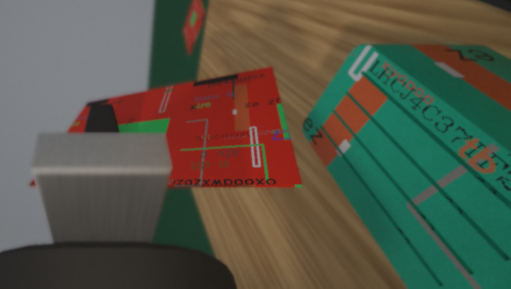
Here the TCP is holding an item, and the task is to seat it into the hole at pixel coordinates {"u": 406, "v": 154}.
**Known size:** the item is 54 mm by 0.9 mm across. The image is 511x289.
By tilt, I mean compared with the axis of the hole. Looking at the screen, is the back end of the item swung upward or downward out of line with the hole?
downward
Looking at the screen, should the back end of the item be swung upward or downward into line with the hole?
upward
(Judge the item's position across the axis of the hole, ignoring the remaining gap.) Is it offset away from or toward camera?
Toward
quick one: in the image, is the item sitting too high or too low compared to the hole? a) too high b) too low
a
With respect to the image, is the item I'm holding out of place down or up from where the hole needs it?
up
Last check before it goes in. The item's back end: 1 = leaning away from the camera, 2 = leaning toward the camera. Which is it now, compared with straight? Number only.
1
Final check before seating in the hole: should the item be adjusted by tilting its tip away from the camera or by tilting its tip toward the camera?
It should be adjusted by tilting its tip 33° away from the camera.
